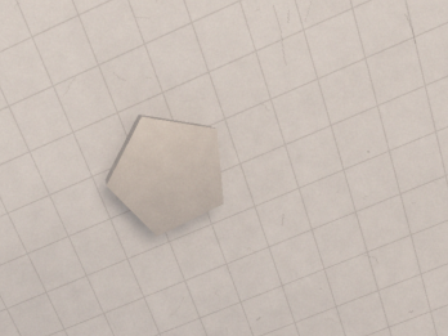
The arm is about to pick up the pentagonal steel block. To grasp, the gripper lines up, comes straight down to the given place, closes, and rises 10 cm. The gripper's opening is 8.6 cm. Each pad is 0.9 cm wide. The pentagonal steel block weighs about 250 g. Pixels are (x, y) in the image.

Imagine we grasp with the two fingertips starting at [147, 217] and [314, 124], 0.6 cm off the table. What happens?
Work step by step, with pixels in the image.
Way in: a finger hits the pentagonal steel block at [147, 226].
Answer: A finger hits the pentagonal steel block on the way in.
